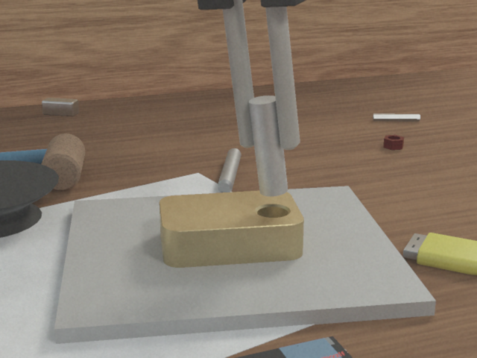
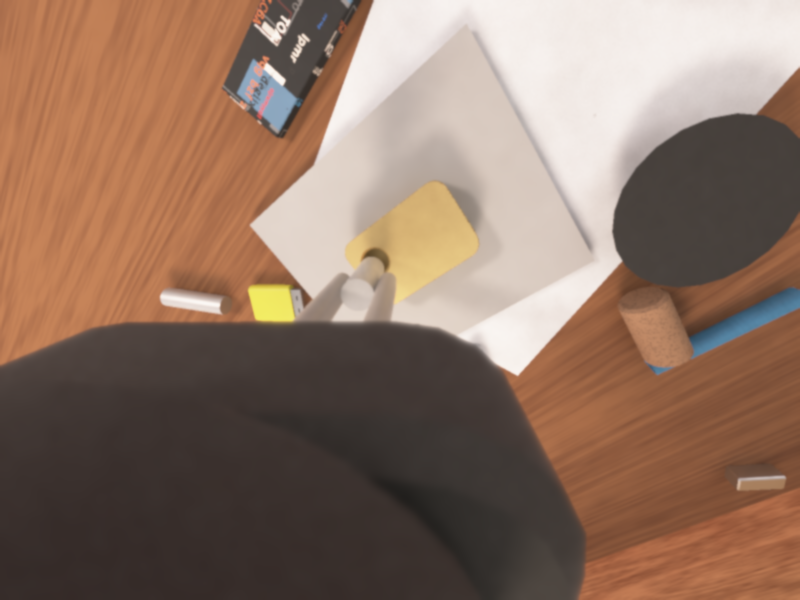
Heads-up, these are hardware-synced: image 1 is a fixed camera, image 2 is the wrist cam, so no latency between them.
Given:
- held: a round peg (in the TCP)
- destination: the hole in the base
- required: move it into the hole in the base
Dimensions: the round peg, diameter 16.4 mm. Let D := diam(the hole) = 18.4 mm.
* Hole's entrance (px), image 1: (272, 210)
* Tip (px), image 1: (273, 190)
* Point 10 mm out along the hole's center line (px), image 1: (272, 194)
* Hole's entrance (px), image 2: (375, 262)
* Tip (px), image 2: (371, 269)
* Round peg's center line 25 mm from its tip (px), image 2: (366, 279)
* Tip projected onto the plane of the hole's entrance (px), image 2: (375, 264)
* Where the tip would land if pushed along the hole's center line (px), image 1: (273, 209)
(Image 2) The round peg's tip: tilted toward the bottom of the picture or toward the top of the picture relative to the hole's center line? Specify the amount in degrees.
4 deg down
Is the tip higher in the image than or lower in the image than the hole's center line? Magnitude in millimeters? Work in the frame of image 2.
1.3 mm lower
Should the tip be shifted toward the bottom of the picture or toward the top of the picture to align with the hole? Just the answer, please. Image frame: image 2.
Up
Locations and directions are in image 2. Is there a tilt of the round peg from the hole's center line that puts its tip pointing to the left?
Yes
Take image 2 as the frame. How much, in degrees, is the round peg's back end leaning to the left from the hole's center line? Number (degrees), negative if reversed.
-6
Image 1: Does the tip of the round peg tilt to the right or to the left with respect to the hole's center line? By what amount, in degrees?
7 deg right
